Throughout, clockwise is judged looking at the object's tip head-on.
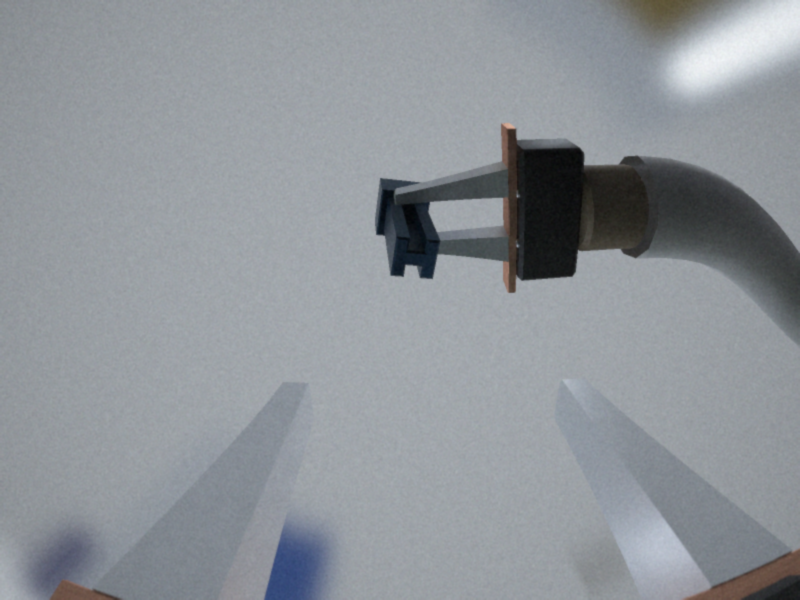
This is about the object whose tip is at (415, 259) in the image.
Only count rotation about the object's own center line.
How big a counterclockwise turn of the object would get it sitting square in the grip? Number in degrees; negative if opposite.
15

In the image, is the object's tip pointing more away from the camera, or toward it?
Toward

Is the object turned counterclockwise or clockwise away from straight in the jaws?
Clockwise
